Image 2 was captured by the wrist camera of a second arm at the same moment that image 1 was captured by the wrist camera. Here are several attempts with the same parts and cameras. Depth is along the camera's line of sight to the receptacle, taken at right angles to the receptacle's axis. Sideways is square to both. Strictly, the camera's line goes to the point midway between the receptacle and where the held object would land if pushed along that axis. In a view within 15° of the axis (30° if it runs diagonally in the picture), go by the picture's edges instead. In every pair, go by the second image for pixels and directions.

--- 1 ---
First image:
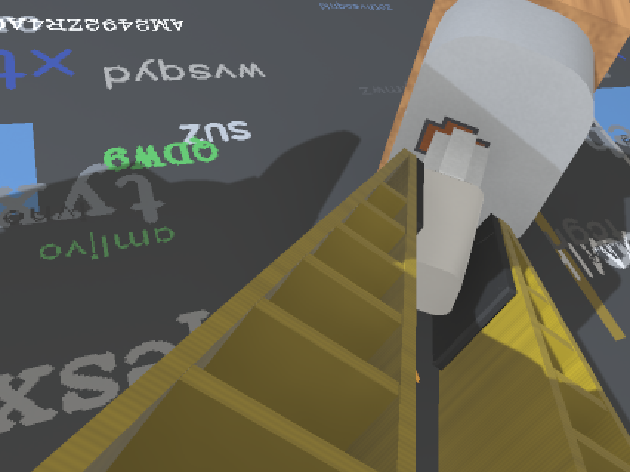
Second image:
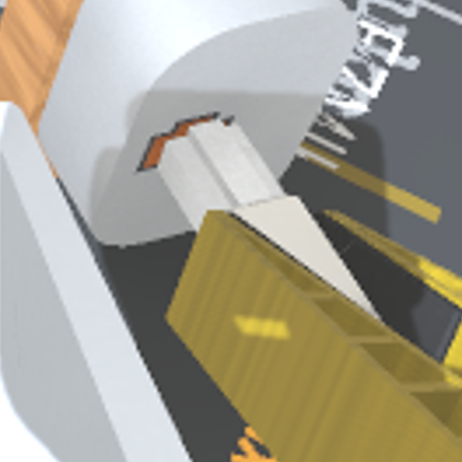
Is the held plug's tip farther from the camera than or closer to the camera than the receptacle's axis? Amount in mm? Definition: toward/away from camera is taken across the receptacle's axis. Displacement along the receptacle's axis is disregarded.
1.0 mm farther
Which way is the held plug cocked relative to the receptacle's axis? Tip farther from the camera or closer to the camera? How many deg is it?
3° farther
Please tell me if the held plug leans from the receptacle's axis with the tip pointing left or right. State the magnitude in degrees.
1° right
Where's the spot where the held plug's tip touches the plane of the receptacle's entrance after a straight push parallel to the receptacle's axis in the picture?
(194,142)

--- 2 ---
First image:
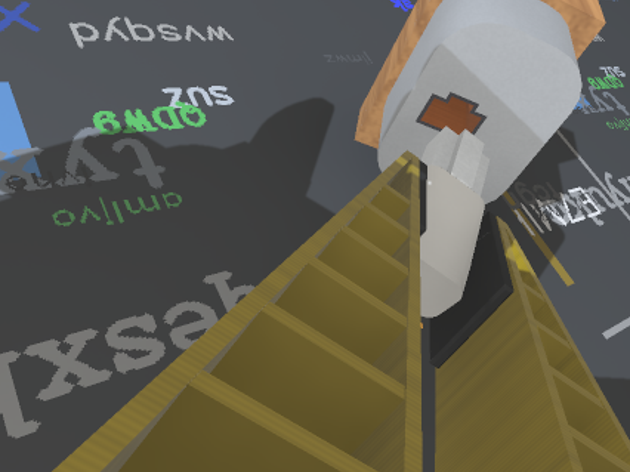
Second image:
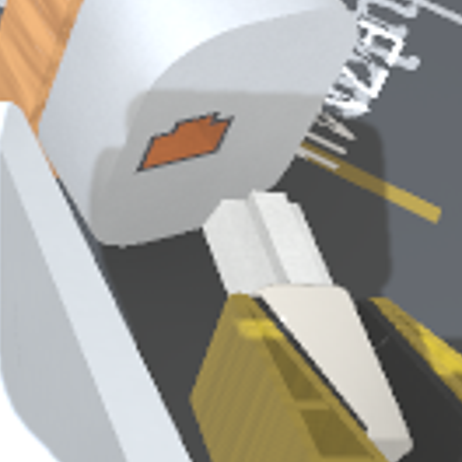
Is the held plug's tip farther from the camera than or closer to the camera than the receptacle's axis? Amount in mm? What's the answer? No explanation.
4.0 mm closer
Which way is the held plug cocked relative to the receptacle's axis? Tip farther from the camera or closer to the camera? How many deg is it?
7° farther
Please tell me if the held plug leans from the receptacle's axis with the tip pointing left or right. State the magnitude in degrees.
10° right
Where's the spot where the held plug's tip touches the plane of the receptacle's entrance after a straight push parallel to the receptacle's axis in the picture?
(190,126)

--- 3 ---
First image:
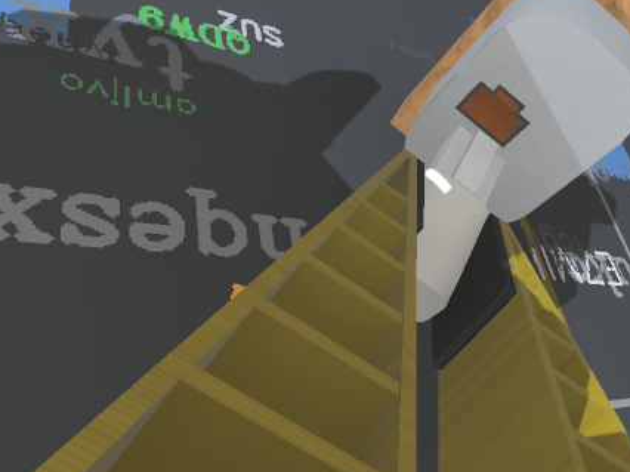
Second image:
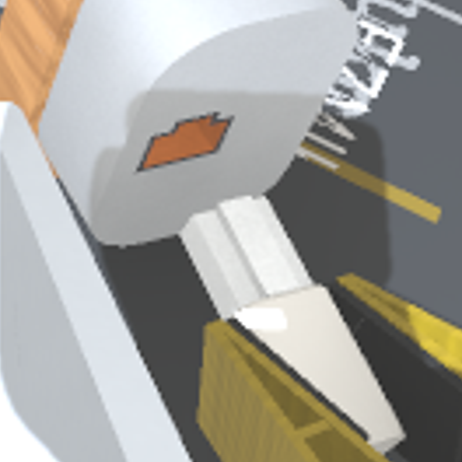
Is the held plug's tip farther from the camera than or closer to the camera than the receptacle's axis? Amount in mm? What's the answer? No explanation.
2.4 mm farther
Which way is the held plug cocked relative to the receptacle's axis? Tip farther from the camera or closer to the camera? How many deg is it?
7° closer
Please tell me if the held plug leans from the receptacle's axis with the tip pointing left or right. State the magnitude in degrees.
5° right
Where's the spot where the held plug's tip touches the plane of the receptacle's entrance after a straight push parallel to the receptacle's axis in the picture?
(182,154)
